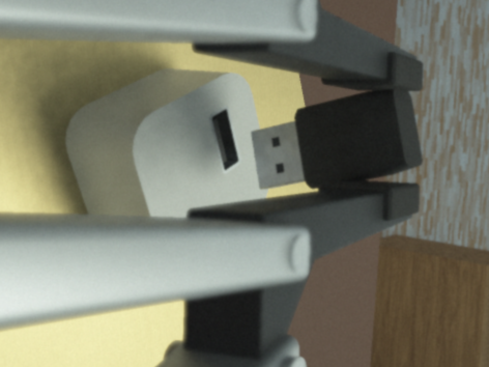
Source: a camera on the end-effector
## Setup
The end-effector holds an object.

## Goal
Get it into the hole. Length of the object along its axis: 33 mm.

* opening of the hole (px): (225, 139)
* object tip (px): (260, 160)
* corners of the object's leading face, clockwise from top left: (249, 131), (262, 131), (271, 188), (258, 189)
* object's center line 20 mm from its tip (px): (346, 141)
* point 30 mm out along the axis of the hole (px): (347, 154)
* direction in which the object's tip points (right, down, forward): [-0.91, 0.20, 0.37]
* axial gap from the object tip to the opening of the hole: 8 mm
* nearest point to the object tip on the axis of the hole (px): (256, 143)
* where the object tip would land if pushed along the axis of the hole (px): (230, 156)
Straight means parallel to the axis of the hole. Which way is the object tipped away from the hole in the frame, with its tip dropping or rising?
dropping
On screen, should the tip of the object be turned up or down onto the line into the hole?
up
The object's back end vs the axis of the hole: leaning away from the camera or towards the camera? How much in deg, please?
3 deg away
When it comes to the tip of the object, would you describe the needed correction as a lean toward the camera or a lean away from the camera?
Away
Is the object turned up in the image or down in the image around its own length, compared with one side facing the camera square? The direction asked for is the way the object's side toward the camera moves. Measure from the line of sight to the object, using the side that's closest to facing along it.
up
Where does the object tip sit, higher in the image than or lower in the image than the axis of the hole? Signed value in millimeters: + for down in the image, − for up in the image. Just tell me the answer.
3
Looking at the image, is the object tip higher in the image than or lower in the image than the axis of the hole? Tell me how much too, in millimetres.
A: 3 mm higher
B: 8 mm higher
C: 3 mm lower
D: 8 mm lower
C
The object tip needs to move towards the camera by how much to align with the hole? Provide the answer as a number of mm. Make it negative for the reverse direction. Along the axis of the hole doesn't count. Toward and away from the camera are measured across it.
2
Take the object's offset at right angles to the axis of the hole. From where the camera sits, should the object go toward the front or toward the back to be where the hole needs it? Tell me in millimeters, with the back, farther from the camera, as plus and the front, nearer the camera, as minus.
-2 mm
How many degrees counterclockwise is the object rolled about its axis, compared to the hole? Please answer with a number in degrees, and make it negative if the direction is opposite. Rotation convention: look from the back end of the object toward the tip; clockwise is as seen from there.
-26
